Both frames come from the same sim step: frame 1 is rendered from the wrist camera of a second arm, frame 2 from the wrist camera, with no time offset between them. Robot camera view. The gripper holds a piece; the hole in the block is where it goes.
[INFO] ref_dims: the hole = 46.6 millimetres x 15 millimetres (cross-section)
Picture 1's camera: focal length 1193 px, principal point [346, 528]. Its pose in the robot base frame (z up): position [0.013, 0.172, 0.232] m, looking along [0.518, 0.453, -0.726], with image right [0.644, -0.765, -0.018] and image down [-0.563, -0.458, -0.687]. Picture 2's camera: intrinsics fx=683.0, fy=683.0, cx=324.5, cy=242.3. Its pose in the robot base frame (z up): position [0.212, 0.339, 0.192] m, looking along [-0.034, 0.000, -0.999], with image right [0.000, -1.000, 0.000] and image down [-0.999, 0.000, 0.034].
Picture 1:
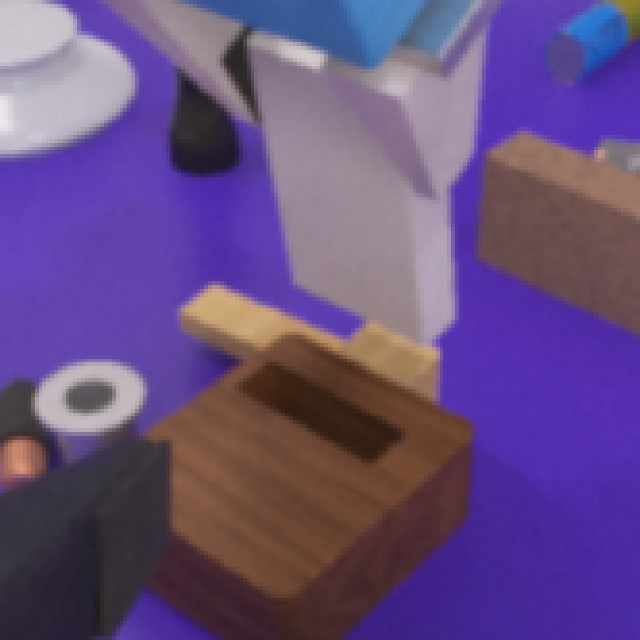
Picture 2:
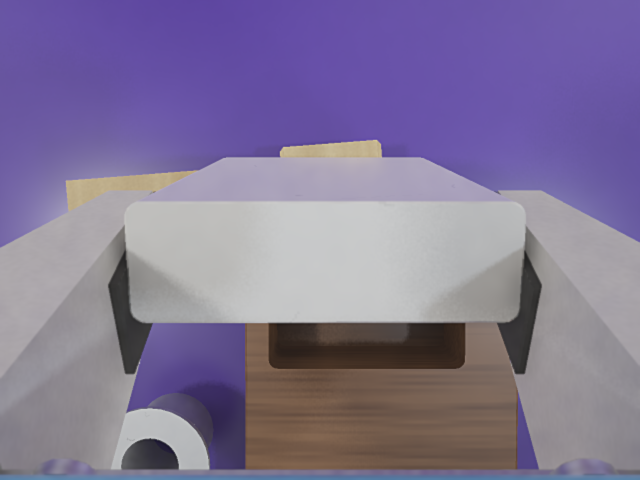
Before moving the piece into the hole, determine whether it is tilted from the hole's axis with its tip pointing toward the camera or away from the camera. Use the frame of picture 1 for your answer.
away
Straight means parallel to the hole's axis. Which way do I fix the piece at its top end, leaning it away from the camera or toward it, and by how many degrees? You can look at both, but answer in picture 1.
Away from the camera, 7.1°
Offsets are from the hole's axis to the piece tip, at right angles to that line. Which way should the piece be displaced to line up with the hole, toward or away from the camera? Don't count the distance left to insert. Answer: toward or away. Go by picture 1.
toward
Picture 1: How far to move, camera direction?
32.6 mm toward the camera.
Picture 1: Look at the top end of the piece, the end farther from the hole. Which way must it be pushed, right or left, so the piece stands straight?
Right
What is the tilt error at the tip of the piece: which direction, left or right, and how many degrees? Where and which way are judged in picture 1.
Right, 5.7°
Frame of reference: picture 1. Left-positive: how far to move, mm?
14.7 mm
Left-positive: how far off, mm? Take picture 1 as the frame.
-14.7 mm
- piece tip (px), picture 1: [372, 299]
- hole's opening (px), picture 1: [319, 410]
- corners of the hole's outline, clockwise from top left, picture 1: [232, 387], [271, 359], [409, 433], [371, 465]
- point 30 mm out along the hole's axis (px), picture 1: [314, 314]
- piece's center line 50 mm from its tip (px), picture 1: [351, 140]
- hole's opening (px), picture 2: [366, 337]
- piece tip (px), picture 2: [323, 190]
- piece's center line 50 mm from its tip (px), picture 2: [324, 229]
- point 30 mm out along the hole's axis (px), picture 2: [376, 364]
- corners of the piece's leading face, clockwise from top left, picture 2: [217, 157], [429, 157], [427, 222], [219, 222]
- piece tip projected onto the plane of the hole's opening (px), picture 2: [323, 192]
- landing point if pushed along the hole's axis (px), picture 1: [372, 330]
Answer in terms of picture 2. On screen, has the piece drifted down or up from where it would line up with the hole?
Up
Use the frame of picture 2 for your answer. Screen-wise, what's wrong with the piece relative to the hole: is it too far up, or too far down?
It's too far up on the screen.
